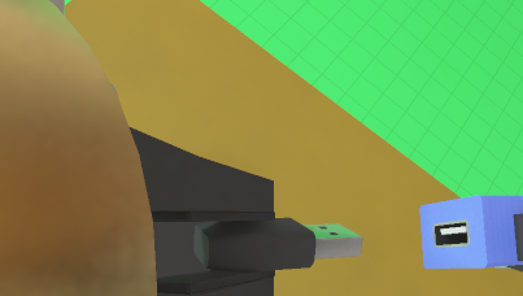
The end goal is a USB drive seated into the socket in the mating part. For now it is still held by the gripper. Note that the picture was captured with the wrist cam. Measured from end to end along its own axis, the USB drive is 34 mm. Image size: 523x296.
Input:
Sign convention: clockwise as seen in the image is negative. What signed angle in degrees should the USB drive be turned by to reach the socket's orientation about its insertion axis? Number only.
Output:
19
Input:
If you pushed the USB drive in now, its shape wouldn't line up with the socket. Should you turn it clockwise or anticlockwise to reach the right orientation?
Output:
Turn it anticlockwise.
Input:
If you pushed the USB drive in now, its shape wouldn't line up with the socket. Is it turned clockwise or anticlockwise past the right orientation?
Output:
It's turned clockwise past it.
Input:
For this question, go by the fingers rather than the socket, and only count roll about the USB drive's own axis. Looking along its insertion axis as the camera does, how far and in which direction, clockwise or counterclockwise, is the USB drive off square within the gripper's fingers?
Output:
It's 14° clockwise off square in the fingers.
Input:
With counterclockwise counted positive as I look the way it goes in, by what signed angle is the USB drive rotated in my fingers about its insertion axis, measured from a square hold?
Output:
-14°
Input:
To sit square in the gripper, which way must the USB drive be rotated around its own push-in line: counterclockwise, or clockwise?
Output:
It must be rotated counterclockwise, by 14 degrees.
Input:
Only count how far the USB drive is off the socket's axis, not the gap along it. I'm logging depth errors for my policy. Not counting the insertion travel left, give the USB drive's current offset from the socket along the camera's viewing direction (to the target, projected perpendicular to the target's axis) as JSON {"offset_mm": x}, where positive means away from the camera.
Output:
{"offset_mm": 4}
